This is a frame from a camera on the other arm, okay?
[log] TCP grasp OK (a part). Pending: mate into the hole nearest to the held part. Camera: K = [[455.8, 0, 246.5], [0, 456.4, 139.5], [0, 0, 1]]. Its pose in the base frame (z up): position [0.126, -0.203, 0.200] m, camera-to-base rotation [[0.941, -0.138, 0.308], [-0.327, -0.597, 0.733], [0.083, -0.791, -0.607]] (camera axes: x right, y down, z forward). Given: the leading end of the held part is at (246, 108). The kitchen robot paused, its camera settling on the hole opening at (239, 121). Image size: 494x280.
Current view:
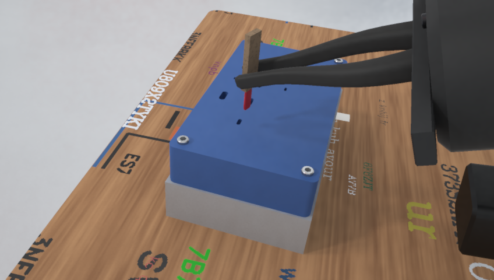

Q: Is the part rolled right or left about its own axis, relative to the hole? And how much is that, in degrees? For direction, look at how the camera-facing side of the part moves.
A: Hard to tell from this view: probably between 55.0° left and 11.0° left. A closer look or another angle would help.
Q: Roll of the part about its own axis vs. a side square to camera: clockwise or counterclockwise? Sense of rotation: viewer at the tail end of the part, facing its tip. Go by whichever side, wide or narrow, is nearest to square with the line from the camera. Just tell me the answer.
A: clockwise
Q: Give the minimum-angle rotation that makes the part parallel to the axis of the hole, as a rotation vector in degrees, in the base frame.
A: [-2, 1, 0]
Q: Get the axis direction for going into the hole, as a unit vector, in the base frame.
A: [0.00, 0.00, -1.00]
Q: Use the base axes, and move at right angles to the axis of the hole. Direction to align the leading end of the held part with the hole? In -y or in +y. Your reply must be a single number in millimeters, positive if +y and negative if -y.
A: 3.3
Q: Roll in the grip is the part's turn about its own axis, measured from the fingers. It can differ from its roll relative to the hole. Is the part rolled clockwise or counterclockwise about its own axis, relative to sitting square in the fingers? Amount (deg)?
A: Can't tell exactly from this view: somewhere between 48.0° clockwise and 4.0° clockwise. I'd look again from closer, or from another side.
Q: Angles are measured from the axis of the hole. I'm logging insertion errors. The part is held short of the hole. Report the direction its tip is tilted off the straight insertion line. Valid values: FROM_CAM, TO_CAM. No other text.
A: FROM_CAM
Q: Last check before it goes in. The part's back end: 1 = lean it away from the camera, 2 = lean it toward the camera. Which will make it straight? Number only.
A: 1
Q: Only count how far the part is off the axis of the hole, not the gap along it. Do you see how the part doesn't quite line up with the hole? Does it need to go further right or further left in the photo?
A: It needs to go further left.
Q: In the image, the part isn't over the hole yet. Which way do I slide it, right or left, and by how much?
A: Left, 3.0 mm
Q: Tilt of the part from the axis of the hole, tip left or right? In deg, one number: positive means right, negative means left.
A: 0.5
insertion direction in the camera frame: [-0.08, 0.79, 0.61]
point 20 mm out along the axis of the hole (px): (242, 86)
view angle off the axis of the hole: 54.8°
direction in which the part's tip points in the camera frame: [-0.07, 0.77, 0.64]
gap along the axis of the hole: 9.9 mm
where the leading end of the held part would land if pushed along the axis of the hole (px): (245, 125)
